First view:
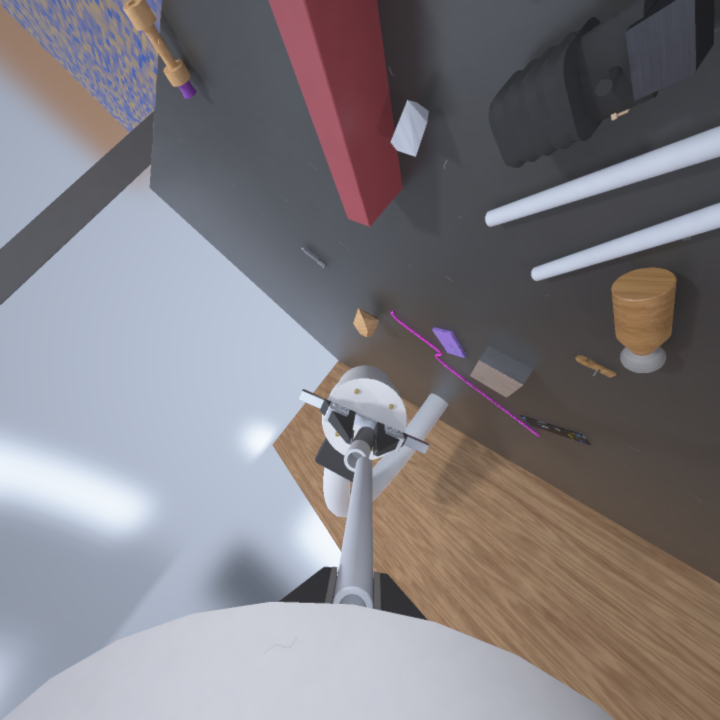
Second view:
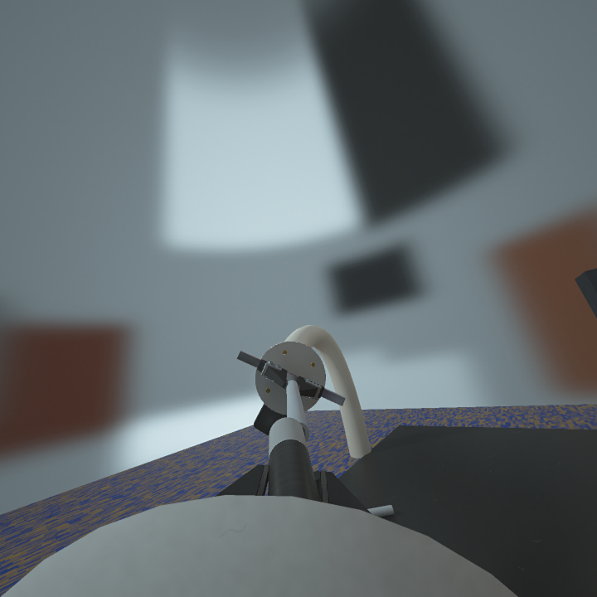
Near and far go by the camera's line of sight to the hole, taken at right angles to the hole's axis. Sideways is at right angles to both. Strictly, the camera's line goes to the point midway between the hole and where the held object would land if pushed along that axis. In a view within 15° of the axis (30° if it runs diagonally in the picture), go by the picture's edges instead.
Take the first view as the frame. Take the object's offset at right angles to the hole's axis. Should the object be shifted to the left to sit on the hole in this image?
Yes
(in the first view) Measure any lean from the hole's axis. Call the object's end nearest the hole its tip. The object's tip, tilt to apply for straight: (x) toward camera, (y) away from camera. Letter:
x
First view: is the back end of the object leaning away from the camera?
no
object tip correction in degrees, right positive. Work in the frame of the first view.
5
